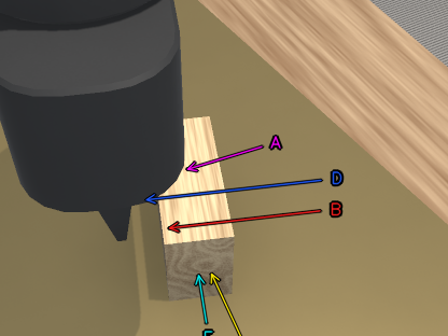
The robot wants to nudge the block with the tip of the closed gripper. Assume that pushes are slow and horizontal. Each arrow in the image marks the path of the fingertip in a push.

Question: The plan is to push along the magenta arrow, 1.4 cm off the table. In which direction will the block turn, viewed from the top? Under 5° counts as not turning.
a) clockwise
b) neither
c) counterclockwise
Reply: c
